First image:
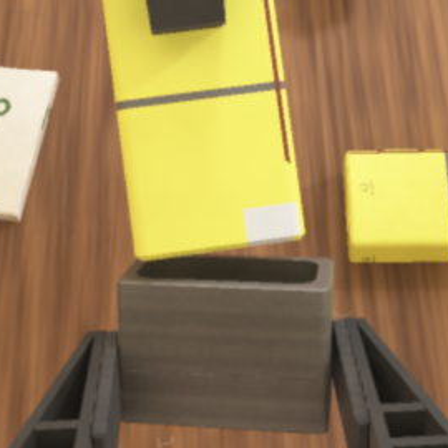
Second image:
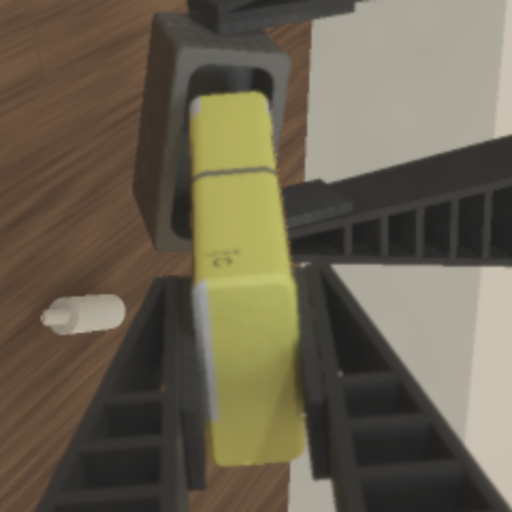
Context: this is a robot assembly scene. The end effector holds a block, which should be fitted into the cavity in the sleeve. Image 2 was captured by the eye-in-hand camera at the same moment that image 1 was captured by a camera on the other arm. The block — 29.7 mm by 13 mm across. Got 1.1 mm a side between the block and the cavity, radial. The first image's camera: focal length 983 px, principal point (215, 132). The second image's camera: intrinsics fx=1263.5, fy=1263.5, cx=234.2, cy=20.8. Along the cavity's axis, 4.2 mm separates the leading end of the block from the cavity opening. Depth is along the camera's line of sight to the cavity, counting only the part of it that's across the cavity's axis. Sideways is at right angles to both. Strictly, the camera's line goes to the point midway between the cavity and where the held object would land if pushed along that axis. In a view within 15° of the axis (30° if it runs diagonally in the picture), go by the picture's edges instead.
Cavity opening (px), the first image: (228, 269)
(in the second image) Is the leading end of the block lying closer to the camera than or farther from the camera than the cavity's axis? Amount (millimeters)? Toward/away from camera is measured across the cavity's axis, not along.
1.9 mm farther
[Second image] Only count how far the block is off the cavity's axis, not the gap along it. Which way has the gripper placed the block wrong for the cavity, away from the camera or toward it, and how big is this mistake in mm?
Away from the camera, 1.9 mm.
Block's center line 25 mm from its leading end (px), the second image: (240, 251)
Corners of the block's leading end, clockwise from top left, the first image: (142, 256), (293, 236), (301, 239), (141, 261)
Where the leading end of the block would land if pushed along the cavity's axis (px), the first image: (220, 270)
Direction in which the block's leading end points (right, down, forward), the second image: [-0.04, -0.38, 0.93]
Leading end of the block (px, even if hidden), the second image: (234, 171)
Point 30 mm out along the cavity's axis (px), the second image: (264, 224)
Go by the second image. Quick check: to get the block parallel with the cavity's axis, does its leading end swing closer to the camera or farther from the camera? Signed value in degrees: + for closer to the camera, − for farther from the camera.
-1
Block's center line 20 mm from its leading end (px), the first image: (205, 137)
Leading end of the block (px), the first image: (219, 248)
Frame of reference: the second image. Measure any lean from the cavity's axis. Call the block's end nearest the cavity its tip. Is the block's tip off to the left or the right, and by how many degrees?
The right, 13°
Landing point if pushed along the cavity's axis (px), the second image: (228, 162)
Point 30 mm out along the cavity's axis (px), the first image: (227, 103)
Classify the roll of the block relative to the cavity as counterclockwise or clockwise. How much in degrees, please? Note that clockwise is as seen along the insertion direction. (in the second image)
13° counterclockwise
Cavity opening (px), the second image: (222, 154)
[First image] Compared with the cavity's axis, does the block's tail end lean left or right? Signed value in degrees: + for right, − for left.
-7
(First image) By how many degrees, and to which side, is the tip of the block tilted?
7° to the right
